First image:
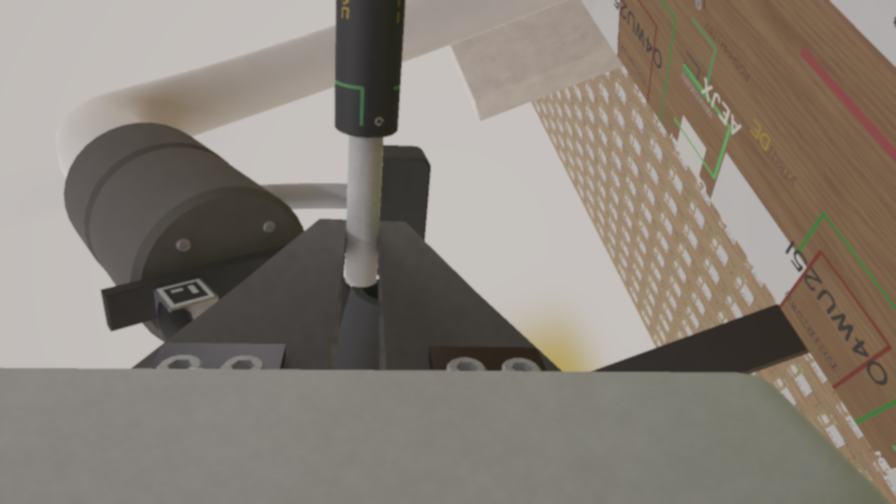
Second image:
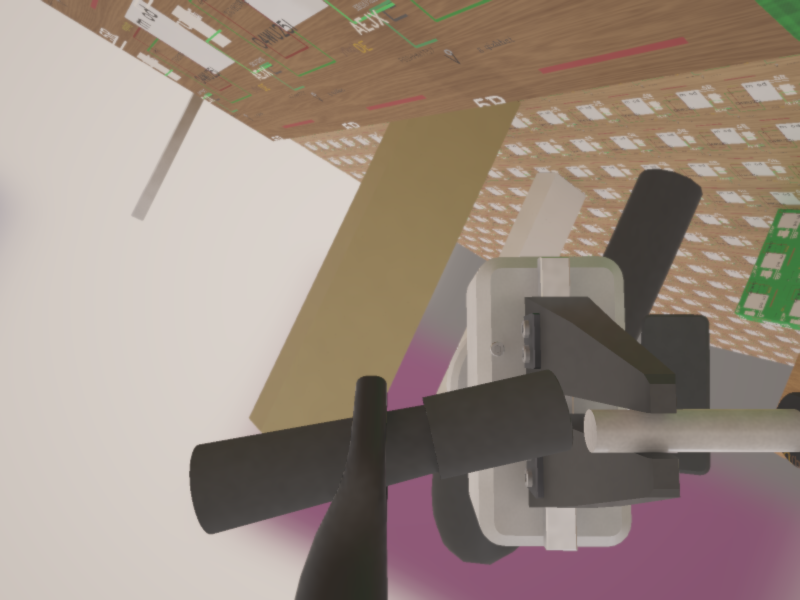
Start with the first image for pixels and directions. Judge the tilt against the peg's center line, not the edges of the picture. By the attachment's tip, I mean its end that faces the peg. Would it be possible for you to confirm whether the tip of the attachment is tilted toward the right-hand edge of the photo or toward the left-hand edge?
It is tilted toward the right-hand edge.
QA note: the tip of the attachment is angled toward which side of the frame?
Right
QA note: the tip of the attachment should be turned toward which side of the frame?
Left
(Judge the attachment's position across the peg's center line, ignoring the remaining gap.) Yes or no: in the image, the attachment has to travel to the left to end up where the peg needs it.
Yes
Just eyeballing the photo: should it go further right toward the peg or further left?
It should go further left.
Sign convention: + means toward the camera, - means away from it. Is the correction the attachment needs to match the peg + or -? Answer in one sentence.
The correction is +.
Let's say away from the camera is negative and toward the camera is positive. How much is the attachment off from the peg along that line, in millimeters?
-7.6 mm
